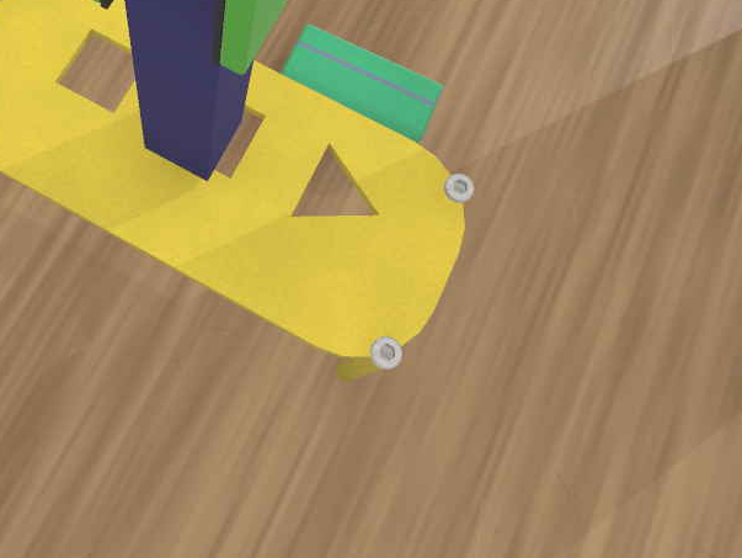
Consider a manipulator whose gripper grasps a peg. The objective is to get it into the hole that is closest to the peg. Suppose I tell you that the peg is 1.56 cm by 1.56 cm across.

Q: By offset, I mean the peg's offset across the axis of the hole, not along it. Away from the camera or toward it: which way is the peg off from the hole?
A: toward
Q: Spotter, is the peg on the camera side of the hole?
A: Yes
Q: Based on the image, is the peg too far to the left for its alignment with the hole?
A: Yes
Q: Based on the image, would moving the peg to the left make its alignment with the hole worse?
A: Yes
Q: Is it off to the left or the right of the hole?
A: left
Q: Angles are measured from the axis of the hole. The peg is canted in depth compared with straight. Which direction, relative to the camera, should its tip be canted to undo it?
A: Toward the camera
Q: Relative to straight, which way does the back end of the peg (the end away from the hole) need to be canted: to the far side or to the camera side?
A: Far side
